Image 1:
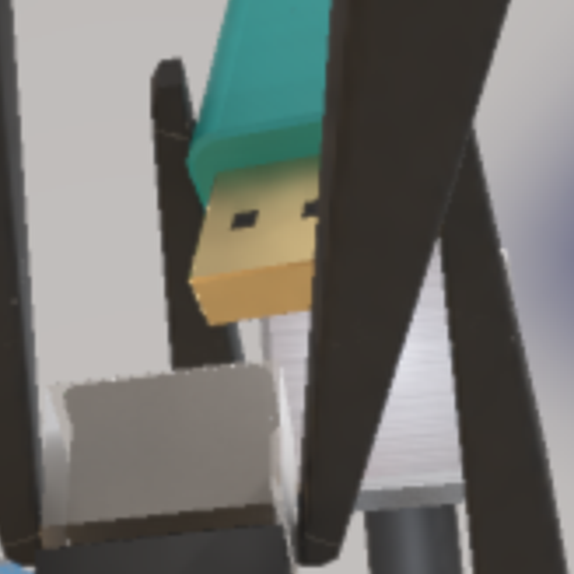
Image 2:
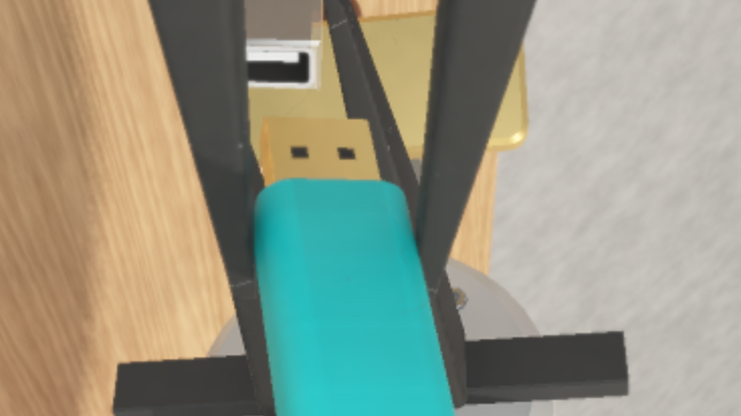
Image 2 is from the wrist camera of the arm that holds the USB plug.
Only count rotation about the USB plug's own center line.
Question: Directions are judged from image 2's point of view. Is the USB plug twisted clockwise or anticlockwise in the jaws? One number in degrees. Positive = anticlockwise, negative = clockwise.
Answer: -10
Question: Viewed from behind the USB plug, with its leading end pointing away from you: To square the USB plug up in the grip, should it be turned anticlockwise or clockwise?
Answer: Anticlockwise
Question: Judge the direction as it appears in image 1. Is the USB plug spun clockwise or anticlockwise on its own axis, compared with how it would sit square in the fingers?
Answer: Anticlockwise
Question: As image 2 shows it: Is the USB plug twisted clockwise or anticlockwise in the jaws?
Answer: Clockwise
